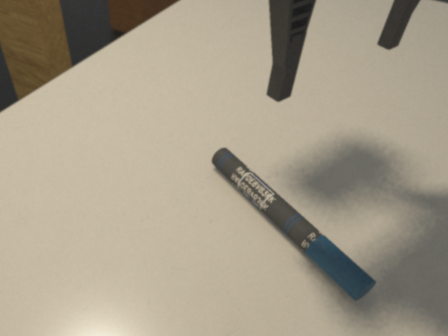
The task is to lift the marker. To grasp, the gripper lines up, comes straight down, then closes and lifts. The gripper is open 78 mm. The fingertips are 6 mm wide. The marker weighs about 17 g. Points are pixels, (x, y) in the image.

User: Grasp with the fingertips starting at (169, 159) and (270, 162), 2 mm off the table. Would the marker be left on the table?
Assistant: Yes
